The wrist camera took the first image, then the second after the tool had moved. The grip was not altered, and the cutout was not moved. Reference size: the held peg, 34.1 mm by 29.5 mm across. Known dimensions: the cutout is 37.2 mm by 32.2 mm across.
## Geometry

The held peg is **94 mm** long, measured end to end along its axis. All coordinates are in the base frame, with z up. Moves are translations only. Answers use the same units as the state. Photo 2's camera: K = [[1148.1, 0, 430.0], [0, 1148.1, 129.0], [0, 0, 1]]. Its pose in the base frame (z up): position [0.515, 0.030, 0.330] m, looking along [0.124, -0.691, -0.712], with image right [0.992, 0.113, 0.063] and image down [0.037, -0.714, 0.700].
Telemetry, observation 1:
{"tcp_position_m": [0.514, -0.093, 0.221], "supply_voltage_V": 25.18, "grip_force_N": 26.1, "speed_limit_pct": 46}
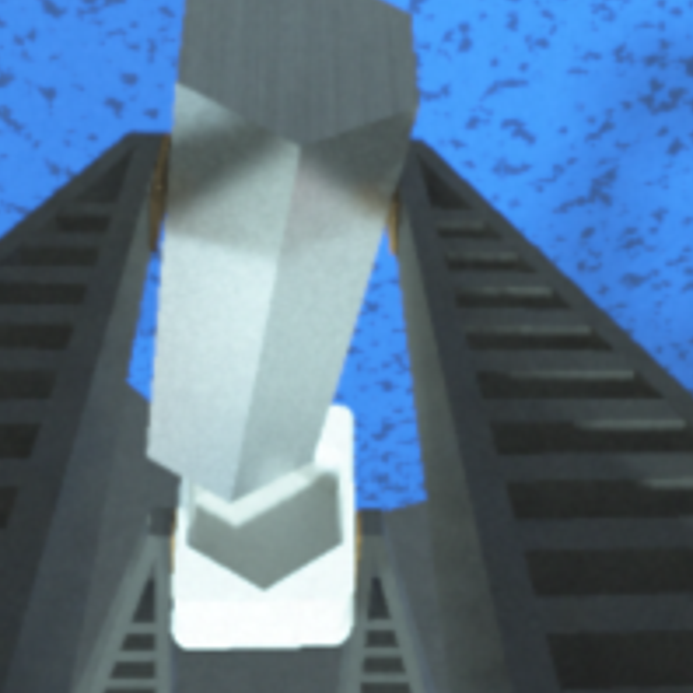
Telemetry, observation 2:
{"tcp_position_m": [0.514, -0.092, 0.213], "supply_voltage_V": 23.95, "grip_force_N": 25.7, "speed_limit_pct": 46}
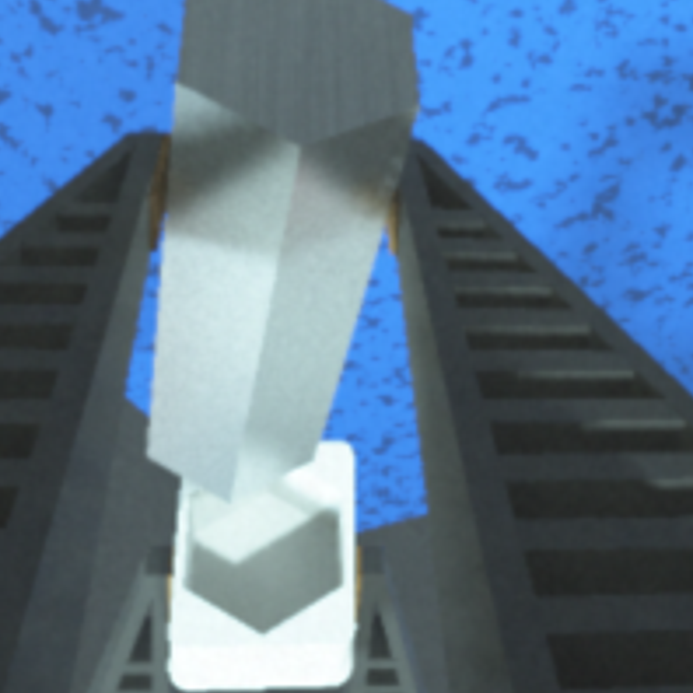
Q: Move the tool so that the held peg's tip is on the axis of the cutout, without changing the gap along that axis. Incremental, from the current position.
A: [0.007, -0.002, 0.011]
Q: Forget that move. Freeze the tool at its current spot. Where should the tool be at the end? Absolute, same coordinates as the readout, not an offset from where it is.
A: [0.514, -0.092, 0.213]
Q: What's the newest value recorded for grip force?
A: 25.7 N
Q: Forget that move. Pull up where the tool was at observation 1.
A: [0.514, -0.093, 0.221]
